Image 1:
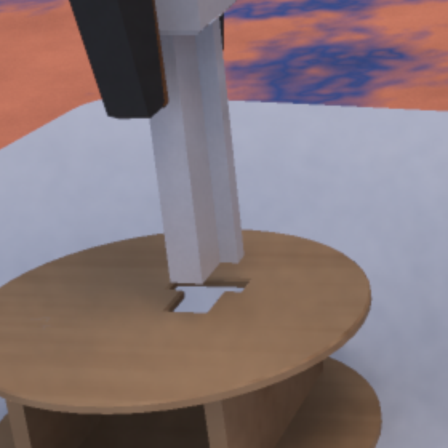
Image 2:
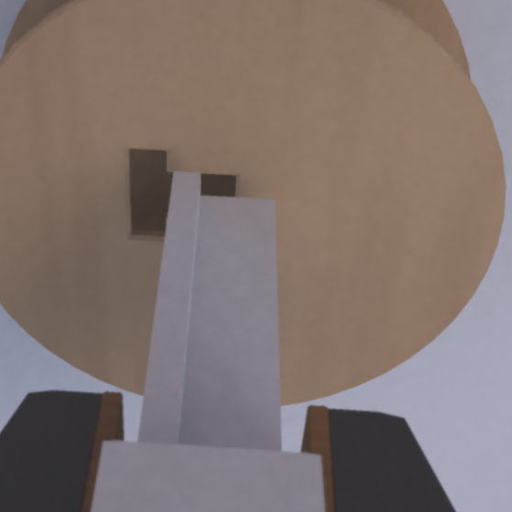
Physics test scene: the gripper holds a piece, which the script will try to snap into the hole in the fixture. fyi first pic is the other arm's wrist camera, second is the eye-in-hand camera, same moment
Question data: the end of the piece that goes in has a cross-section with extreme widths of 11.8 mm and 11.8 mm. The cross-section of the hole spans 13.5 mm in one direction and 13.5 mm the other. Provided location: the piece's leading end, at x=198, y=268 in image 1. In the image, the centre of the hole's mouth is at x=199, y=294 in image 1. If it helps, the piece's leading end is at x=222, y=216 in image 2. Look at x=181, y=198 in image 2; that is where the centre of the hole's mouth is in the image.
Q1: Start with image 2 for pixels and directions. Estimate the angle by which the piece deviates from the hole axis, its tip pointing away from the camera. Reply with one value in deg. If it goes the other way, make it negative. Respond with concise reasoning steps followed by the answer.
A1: If it were straight, the piece would be seen about 37° from end-on
It's seen about 36° from end-on
Its rear end leans 37 - 36 = 1° toward the camera, so its tip points away from the camera
Answer: 1
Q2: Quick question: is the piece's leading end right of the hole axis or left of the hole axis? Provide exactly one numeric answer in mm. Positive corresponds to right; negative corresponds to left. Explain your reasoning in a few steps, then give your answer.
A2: Tip at x=222, y=216, hole at x=181, y=198
Gap along the axis ≈ 7.2 mm
Pushed straight in, it lands at x=225, y=181
Its miss has a component of 41.5 px right
Scale that way ≈ 7.96 px/mm
Offset = 41.5 / 7.96 = 5.2 mm
Answer: 5.2
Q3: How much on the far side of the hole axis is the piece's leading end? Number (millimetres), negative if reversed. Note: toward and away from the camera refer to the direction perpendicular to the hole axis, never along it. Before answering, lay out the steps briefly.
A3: Image 2: tip at x=222, y=216, hole at x=181, y=198
Image 1: tip at x=198, y=268, hole at x=199, y=294
Let g be the gap along the axis, d the offset away from image 2's camera, and s the offset to the right in image 2
s ≈ 5.2 mm
In image 2 it looks 1.5 mm out along the axis: 0.58 g + 0.81 d - 0.03 s = 1.5
In image 1 it looks 4.2 mm out along the axis: 0.92 g + 0.17 d - 0.35 s = 4.2
Solving: g = 7.1 mm, d = -3.0 mm
Answer: -3.0
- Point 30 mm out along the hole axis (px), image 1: x=175, y=124
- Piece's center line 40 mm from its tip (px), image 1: x=170, y=28
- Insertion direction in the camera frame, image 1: [0.13, 0.87, 0.47]
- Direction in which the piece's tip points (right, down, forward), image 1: [0.11, 0.87, 0.49]
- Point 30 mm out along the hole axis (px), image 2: x=160, y=370
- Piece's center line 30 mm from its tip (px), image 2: x=213, y=405
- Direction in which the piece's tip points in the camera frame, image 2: [0.07, -0.61, 0.79]
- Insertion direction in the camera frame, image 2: [0.08, -0.63, 0.78]
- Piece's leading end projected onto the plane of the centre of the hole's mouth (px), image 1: x=204, y=307
